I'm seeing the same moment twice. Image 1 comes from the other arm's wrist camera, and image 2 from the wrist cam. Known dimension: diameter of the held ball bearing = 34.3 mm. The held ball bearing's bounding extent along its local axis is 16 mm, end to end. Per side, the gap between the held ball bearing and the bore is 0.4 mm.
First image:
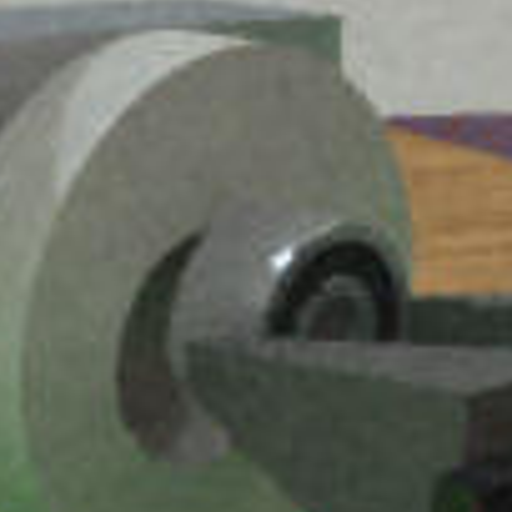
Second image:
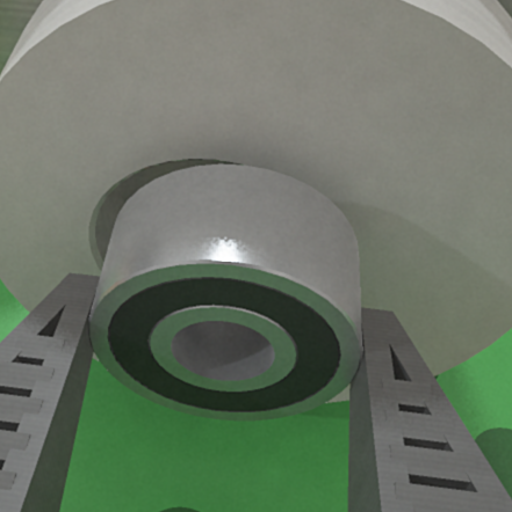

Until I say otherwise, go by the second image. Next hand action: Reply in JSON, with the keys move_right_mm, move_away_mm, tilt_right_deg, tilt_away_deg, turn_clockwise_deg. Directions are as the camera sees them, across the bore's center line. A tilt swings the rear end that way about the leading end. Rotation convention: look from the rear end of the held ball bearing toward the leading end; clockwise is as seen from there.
{"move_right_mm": -3.6, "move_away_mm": 5.7, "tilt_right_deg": 0, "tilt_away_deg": -1, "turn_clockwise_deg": 0}
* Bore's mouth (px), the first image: (205, 349)
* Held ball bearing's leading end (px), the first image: (251, 316)
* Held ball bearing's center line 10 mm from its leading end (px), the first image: (303, 331)
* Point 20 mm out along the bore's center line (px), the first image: (308, 379)
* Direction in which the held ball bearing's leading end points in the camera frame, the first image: [-0.75, -0.29, 0.60]
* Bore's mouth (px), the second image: (208, 252)
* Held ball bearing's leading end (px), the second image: (233, 256)
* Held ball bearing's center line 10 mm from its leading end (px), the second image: (226, 313)
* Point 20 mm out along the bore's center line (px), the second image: (193, 363)
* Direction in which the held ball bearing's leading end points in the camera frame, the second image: [0.12, -0.72, 0.68]
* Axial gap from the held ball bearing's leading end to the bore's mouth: 5 mm
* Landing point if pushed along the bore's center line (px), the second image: (236, 229)
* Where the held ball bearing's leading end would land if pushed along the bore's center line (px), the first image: (224, 308)
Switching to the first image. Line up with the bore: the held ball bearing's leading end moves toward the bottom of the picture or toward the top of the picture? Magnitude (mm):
7 mm down
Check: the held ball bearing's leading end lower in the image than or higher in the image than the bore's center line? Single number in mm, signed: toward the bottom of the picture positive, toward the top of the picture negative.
-7
